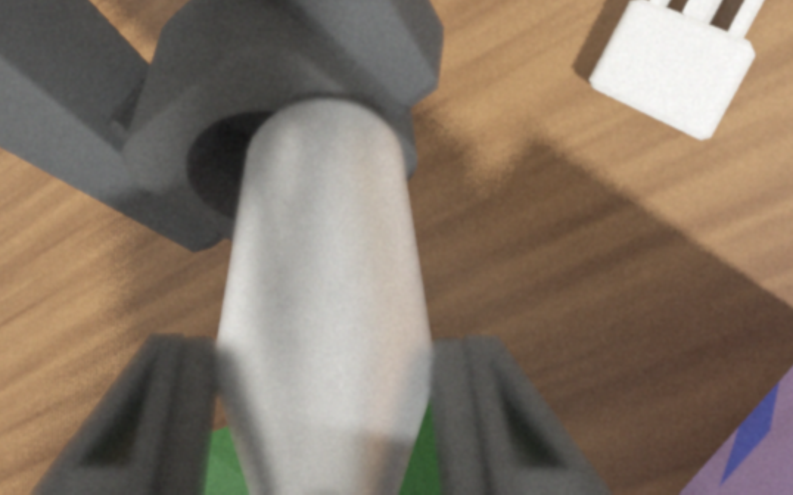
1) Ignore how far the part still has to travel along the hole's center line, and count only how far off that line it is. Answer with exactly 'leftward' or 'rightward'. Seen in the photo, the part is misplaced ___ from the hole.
rightward
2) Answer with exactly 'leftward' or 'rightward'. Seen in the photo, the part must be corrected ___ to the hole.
leftward
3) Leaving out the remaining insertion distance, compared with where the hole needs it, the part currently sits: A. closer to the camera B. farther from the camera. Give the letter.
A
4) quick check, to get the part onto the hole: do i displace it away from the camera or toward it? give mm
away from the camera, 5.9 mm
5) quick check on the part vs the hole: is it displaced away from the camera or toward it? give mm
toward the camera, 5.9 mm
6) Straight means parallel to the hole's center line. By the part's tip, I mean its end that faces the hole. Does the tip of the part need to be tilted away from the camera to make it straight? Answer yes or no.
no
